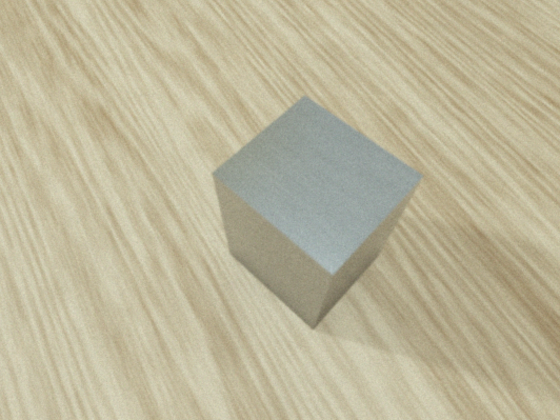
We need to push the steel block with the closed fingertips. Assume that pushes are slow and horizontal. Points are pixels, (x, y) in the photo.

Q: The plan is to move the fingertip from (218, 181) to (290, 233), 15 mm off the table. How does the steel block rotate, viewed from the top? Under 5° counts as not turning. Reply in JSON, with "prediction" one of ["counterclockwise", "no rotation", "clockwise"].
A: {"prediction": "no rotation"}
